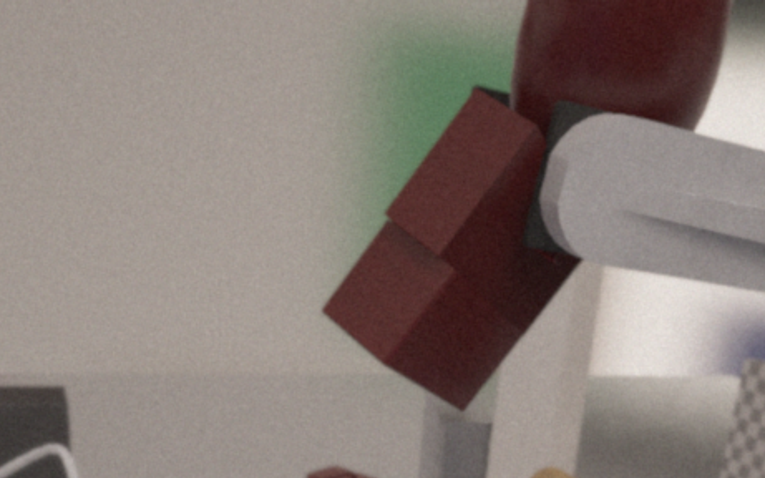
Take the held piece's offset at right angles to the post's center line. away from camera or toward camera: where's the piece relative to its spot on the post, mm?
toward camera, 10.2 mm
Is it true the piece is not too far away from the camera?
Yes
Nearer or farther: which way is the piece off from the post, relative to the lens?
Nearer
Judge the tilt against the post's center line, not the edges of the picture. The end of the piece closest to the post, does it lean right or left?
It leans left.
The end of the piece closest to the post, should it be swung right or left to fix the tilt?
It should be swung right.
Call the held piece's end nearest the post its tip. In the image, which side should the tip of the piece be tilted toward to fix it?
Right
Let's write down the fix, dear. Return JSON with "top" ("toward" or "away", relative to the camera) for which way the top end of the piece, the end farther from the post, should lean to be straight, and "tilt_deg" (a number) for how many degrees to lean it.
{"top": "toward", "tilt_deg": 7.1}
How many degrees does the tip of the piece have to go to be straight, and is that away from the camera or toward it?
7.1°, away from the camera
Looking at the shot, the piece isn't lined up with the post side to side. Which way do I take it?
Right
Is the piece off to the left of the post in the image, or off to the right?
It's off to the left.
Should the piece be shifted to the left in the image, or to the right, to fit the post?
It should be shifted to the right.
